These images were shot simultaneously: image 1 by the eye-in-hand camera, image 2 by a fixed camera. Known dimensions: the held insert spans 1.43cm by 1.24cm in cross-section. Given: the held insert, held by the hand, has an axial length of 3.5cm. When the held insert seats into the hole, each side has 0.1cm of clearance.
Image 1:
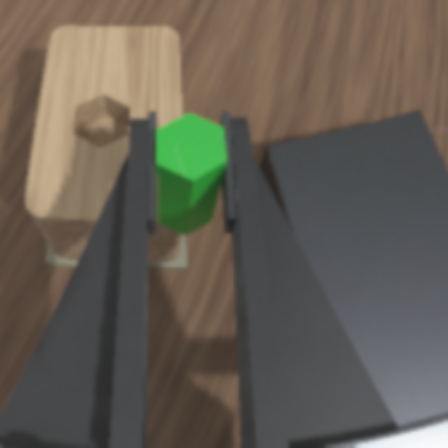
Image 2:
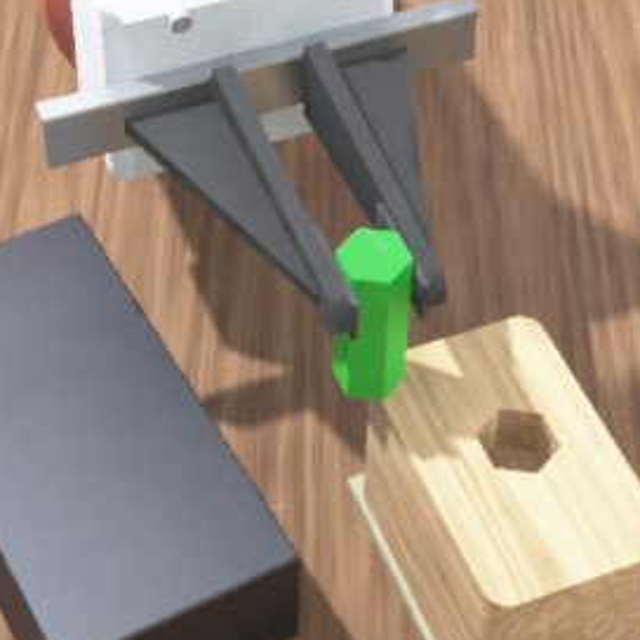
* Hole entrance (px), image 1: [101, 120]
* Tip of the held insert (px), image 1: [185, 208]
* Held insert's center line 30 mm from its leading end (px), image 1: [189, 155]
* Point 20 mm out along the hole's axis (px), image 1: [94, 78]
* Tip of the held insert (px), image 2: [368, 373]
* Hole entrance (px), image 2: [518, 440]
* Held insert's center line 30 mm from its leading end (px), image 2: [373, 271]
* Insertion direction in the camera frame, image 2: [-0.02, 0.76, 0.65]
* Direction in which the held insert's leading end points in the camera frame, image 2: [-0.01, 0.76, 0.65]
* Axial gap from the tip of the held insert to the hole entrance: 0.5 mm
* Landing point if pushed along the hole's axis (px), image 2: [368, 375]
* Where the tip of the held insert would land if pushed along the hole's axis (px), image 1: [184, 209]

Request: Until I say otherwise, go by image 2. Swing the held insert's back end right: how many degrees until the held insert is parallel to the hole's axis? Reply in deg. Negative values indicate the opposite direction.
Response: 0

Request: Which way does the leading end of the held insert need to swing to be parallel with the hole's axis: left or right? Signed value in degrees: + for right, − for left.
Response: 0

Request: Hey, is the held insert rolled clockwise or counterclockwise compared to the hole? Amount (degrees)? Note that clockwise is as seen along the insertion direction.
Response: Counterclockwise, 1°

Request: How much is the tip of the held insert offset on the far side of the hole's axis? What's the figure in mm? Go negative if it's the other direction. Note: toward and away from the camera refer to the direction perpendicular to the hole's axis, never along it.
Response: 11.9

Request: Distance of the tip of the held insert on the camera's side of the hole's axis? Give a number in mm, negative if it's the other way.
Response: -11.9

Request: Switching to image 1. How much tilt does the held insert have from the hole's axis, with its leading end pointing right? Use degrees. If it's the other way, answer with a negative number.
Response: 0
